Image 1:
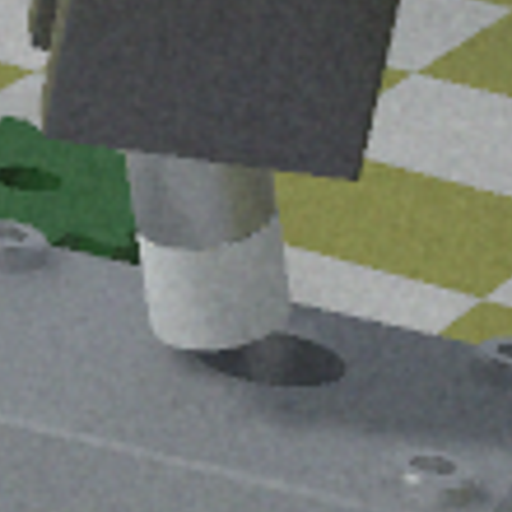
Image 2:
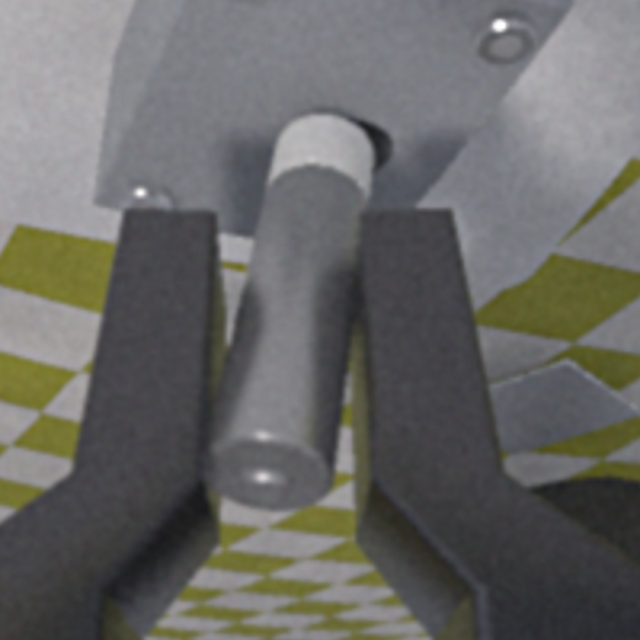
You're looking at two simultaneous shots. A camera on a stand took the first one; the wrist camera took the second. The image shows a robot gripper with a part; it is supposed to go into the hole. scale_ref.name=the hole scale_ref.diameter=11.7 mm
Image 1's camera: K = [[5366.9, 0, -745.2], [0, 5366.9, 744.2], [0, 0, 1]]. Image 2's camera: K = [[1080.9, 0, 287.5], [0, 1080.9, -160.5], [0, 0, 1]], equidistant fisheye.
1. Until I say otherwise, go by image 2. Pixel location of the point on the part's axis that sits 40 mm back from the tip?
[273, 439]
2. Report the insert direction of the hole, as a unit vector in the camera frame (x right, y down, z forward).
[0.00, -0.60, 0.80]
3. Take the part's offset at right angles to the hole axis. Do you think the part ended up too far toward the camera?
Yes
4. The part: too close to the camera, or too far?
Too close
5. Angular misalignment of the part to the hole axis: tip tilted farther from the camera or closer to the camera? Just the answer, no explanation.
Farther
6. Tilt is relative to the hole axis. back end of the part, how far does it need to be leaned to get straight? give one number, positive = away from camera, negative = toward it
+17°
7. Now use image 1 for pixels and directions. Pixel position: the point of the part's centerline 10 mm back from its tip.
[204, 202]
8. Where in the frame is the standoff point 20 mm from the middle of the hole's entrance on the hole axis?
[313, 108]
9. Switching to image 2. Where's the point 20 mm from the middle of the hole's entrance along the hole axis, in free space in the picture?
[348, 303]
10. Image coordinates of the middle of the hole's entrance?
[342, 150]
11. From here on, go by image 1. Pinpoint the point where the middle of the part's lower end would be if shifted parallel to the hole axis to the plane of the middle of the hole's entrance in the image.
[214, 361]
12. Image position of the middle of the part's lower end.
[221, 319]
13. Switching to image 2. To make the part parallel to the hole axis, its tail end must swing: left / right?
Right
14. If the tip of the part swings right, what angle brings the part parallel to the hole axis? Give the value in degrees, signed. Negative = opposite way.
-7
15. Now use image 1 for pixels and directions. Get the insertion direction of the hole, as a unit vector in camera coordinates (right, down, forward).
[-0.08, 0.90, 0.44]
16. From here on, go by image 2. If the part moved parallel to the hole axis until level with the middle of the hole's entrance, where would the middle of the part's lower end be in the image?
[324, 127]
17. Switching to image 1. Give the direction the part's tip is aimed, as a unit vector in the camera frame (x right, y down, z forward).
[0.22, 0.83, 0.52]
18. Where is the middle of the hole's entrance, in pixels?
[269, 357]
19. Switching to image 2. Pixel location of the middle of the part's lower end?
[324, 152]
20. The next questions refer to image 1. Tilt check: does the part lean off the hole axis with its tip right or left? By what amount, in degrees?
Right, 16°
